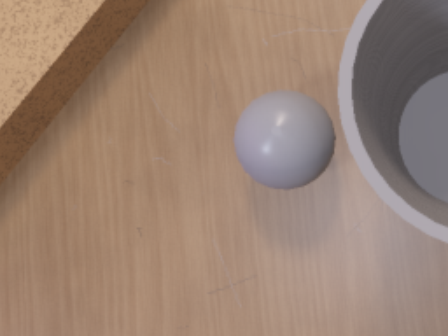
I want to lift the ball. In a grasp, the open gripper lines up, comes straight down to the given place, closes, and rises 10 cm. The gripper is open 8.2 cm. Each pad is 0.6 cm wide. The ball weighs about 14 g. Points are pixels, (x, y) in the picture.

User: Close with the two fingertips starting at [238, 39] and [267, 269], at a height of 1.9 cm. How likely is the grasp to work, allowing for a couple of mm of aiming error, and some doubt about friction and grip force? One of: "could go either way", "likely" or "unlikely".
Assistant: could go either way
